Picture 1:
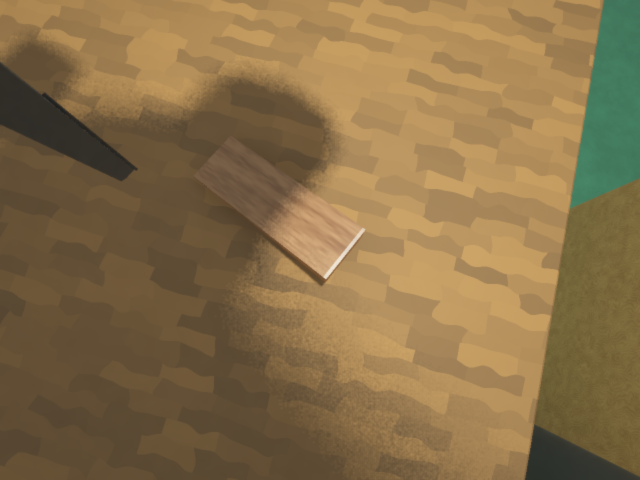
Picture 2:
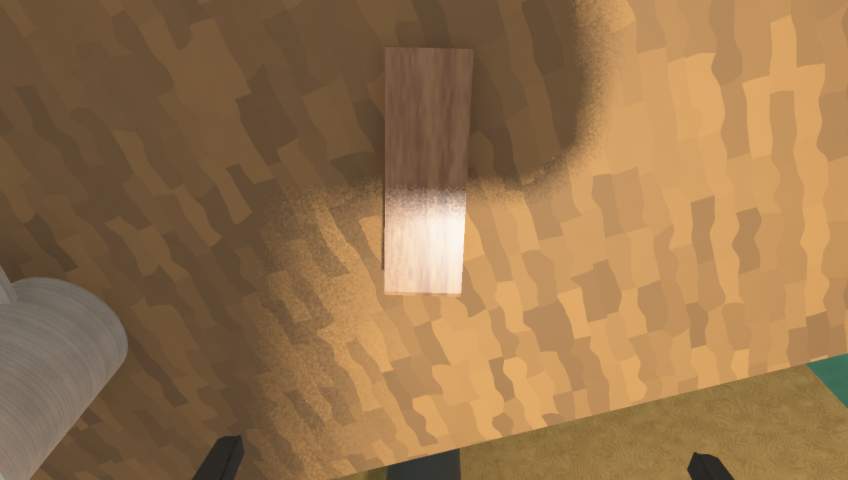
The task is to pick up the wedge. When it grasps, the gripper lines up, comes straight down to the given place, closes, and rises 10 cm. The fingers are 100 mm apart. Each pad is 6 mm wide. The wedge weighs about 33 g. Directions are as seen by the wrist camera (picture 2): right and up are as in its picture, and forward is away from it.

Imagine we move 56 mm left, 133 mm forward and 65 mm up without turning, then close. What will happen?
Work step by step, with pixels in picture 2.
Open fingertips: [225, 201] and [431, 208]
Their height above the table: 7 mm
Way in: a finger hits the wedge at [432, 221].
Answer: A finger hits the wedge on the way in.
